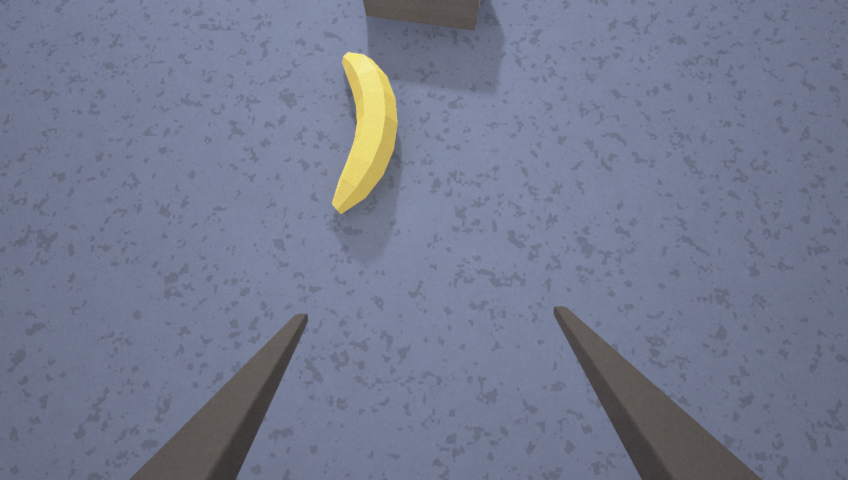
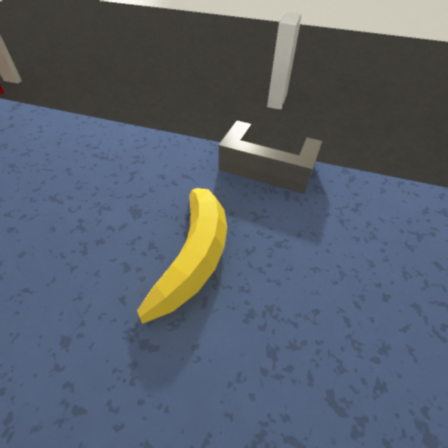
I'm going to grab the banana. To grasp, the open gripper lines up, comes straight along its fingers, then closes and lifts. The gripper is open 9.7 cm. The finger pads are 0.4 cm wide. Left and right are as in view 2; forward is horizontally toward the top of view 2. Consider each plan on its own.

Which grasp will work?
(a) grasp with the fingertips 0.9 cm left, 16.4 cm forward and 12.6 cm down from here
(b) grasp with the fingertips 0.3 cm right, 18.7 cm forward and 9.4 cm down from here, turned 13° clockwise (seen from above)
(a)

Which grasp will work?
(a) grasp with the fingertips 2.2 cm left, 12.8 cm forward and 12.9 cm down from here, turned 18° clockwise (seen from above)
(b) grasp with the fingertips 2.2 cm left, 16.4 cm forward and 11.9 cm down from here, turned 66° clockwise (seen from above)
(a)

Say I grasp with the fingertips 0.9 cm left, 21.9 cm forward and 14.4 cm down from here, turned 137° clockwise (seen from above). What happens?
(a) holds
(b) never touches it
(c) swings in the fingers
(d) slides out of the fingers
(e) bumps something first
e

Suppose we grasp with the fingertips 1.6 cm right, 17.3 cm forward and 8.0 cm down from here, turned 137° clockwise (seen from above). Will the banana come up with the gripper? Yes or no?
No

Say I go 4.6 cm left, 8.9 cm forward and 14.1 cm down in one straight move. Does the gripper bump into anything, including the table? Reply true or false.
true
